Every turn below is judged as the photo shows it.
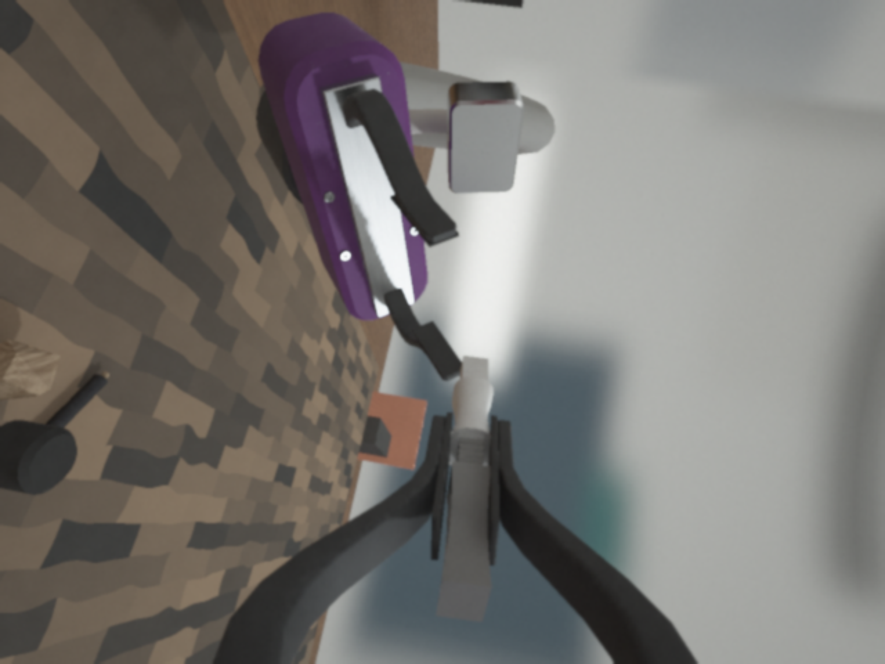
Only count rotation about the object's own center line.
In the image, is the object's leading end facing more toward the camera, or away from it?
away
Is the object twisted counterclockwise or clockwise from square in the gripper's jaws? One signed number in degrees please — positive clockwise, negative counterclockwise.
5
